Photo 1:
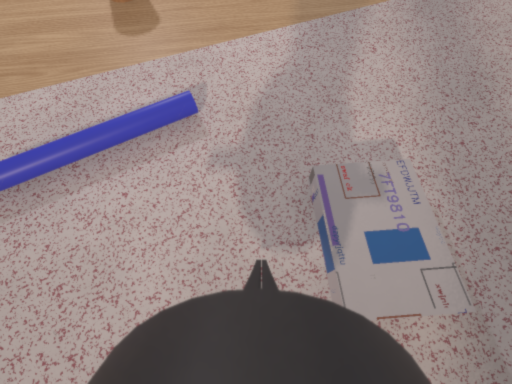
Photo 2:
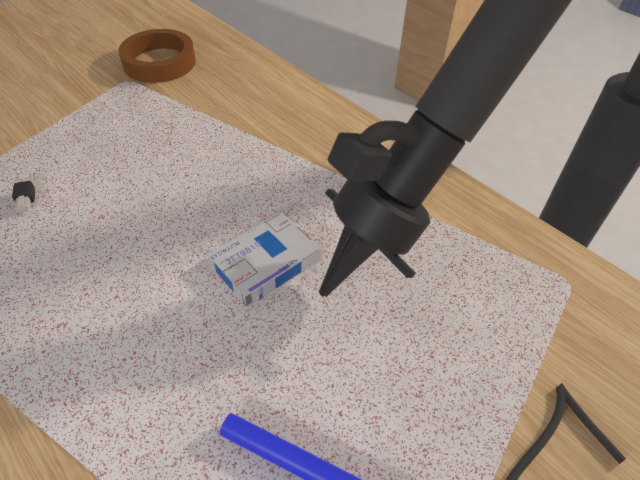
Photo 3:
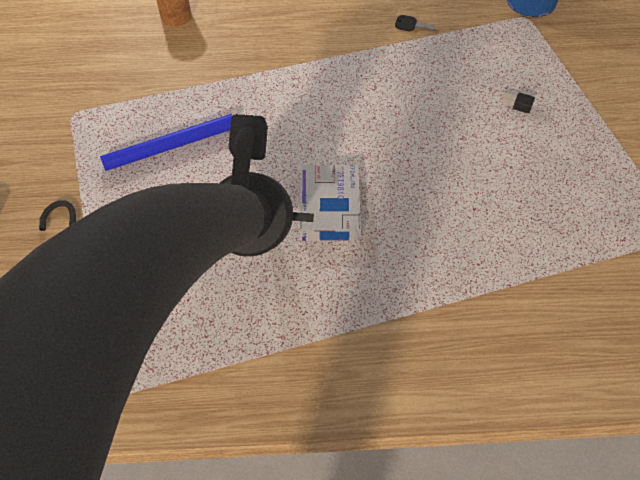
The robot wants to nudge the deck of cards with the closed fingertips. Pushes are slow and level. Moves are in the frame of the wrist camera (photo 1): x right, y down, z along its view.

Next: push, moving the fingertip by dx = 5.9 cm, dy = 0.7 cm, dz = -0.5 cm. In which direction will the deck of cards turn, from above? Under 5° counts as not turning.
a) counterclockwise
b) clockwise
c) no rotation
a

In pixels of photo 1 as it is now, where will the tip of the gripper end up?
[373, 281]

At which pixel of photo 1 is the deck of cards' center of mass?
[376, 232]
